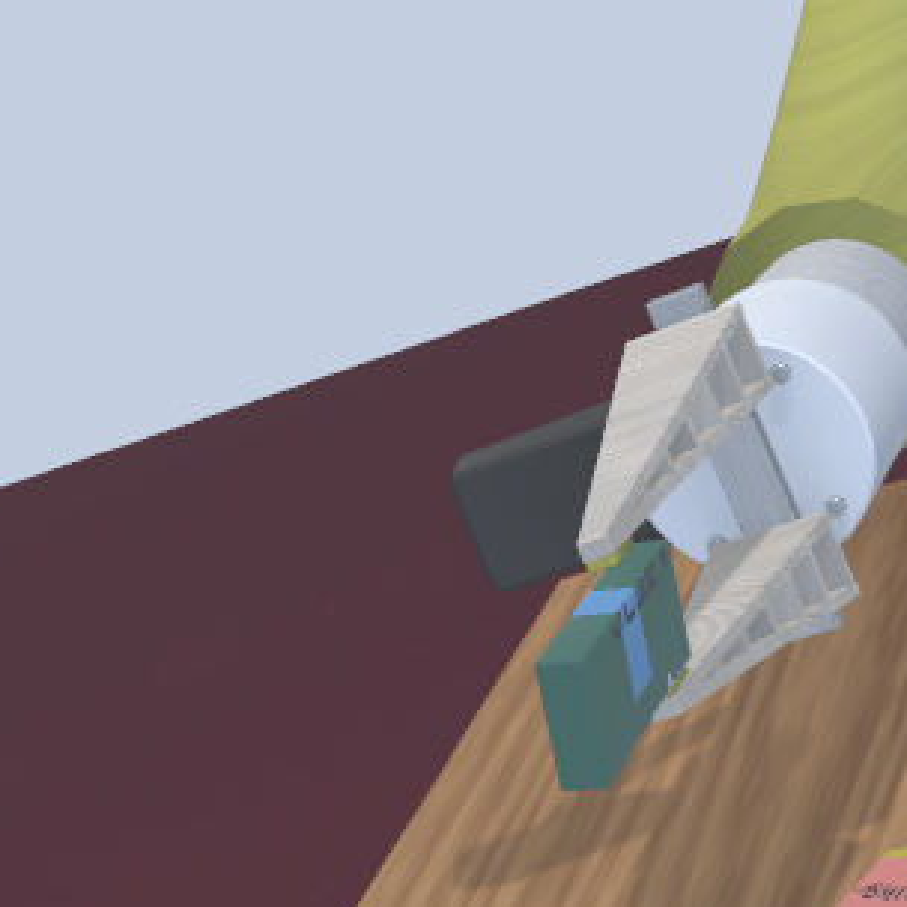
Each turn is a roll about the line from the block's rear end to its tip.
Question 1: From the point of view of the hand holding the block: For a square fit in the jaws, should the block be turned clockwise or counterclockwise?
clockwise
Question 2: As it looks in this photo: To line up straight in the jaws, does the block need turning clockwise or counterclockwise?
counterclockwise
